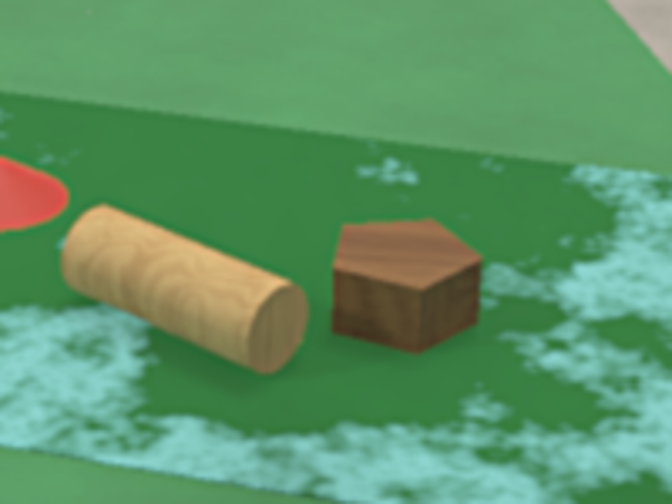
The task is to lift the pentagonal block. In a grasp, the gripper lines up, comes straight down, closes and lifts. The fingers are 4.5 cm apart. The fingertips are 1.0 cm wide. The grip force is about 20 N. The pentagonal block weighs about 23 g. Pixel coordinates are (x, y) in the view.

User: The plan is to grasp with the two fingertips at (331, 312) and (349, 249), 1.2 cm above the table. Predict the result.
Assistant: It's held firmly, and lifts cleanly.
